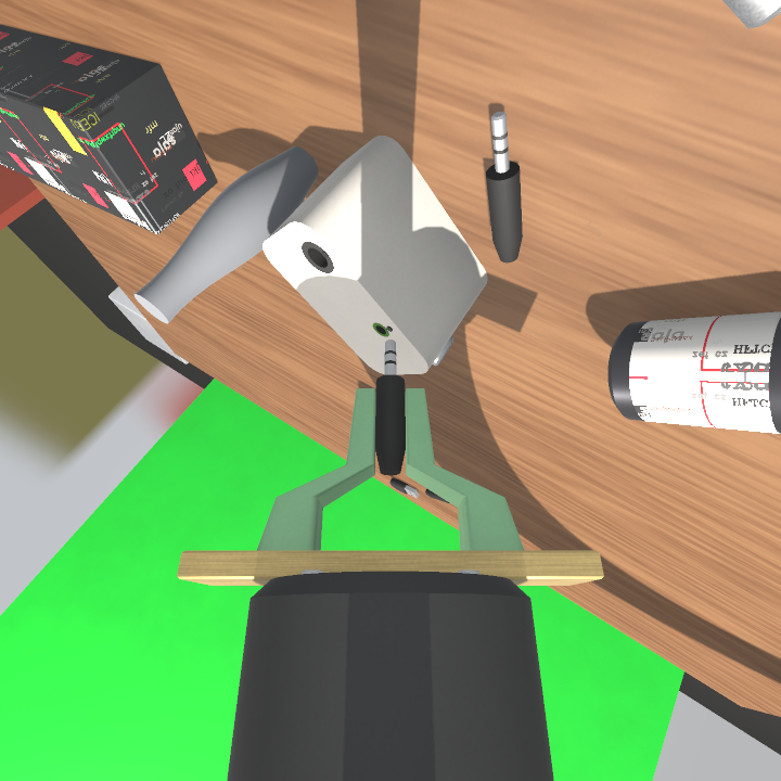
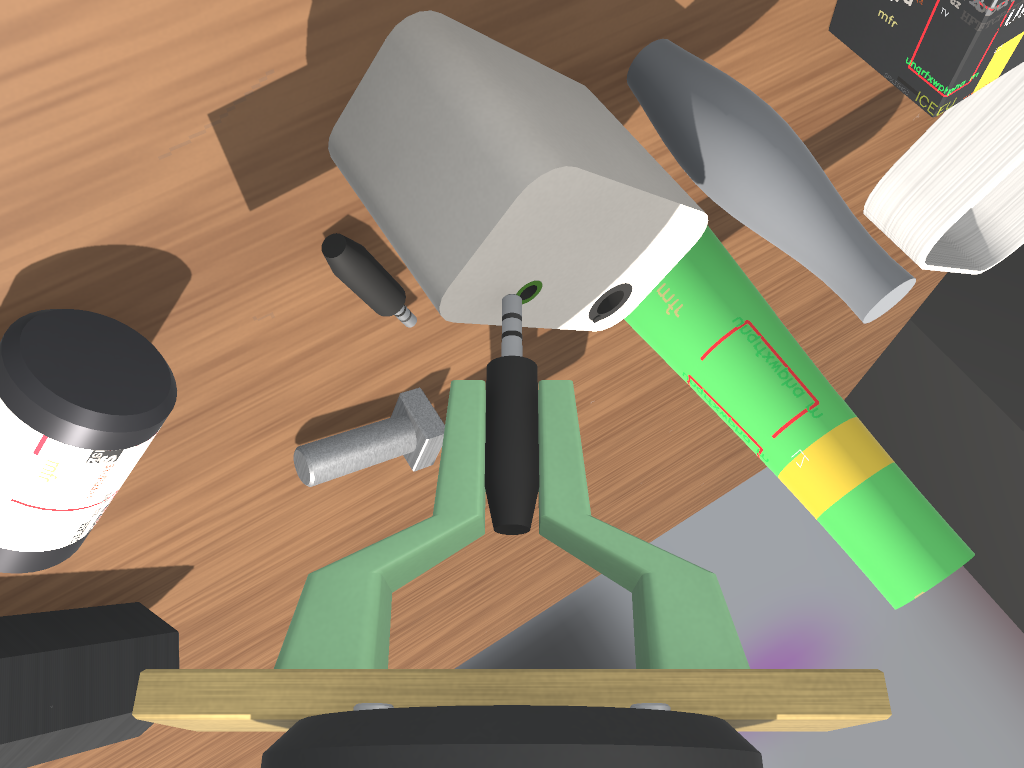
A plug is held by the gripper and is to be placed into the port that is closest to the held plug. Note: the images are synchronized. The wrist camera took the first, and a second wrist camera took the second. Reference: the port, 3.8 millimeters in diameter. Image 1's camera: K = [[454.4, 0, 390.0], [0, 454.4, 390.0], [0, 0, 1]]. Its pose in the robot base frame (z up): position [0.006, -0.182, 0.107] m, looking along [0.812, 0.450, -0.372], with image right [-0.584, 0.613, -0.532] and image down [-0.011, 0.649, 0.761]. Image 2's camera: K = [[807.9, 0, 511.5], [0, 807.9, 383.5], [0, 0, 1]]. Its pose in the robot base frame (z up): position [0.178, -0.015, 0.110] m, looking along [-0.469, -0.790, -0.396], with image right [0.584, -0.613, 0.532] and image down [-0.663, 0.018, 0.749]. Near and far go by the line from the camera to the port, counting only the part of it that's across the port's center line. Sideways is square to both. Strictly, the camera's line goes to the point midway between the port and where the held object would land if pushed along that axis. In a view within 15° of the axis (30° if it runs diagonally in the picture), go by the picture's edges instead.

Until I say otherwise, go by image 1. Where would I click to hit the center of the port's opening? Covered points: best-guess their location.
(381, 329)

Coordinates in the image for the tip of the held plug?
(390, 341)

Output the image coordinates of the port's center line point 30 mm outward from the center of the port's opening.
(324, 404)

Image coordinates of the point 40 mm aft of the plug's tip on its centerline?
(390, 465)

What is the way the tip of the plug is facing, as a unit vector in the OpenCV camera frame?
[0.00, -0.89, 0.45]

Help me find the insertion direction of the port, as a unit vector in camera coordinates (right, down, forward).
[0.53, -0.76, 0.37]

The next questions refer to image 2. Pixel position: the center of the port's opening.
(528, 292)

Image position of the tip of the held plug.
(512, 297)

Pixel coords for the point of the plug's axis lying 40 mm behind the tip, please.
(512, 517)

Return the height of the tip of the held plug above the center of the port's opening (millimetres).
0.8 mm

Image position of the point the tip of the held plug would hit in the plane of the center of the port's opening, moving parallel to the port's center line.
(509, 294)

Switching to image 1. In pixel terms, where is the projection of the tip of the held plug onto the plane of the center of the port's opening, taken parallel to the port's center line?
(391, 340)

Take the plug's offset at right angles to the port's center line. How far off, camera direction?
1.0 mm too far from the camera.

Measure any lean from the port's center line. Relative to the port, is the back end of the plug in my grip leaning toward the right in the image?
Yes

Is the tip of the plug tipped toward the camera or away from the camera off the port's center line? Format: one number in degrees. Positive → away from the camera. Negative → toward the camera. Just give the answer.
13

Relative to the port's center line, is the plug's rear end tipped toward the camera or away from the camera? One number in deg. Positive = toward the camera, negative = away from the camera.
13
